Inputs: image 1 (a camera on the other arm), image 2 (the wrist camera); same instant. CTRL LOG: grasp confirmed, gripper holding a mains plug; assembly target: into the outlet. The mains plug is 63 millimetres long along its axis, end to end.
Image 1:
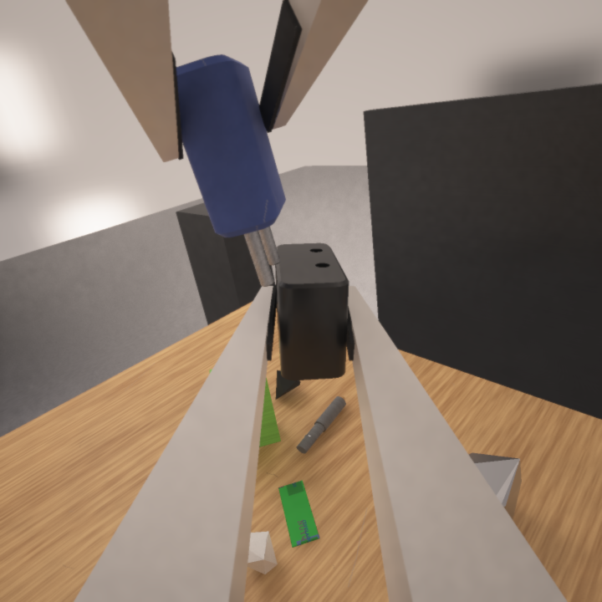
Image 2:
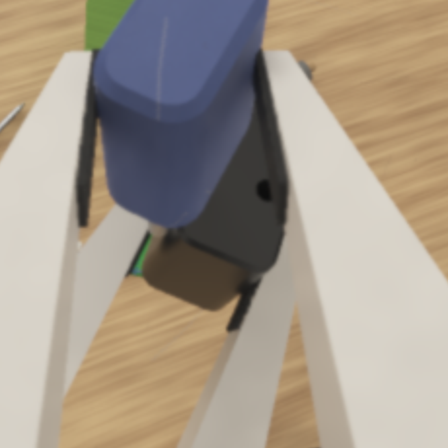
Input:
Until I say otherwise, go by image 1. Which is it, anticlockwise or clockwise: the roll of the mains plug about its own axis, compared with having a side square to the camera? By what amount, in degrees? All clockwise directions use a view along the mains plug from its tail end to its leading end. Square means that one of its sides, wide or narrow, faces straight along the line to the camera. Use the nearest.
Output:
14° clockwise
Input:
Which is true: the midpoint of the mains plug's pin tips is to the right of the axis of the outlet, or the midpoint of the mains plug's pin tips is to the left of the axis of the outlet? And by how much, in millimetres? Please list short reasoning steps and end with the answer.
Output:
Leading end at (271, 273), outlet at (319, 257)
Gap along the axis ≈ 0.9 mm
Pushed straight in, it lands at (271, 275)
Its miss has a component of 47.5 px to the left
Scale that way ≈ 2.75 px/mm
Offset = 47.5 / 2.75 = 17.3 mm
Answer: 17.3 mm left
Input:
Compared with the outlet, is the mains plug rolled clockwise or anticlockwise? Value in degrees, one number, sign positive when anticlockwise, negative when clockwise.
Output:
-9
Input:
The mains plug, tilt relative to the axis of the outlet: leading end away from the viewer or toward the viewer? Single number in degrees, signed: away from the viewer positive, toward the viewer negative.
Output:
1
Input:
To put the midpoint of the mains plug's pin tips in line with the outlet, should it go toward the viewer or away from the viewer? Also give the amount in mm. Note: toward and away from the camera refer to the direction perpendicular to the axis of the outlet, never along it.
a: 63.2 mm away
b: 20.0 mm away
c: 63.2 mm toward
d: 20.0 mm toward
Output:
b
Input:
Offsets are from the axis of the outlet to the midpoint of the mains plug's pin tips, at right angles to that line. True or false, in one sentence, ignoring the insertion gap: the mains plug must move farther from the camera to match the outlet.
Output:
True, it must move farther from the camera.
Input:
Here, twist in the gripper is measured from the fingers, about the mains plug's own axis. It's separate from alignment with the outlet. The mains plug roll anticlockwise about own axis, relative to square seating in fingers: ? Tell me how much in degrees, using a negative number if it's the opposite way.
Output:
-28
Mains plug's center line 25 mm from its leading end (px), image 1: (248, 201)
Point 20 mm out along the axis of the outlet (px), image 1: (319, 205)
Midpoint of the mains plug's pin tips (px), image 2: (179, 191)
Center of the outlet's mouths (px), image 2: (278, 154)
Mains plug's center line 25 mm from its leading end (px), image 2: (180, 136)
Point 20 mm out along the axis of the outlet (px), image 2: (310, 119)
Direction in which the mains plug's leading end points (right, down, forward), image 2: [-0.03, 0.53, 0.85]
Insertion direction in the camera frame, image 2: [-0.26, 0.44, 0.86]
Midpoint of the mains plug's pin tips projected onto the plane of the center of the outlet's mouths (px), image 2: (178, 193)
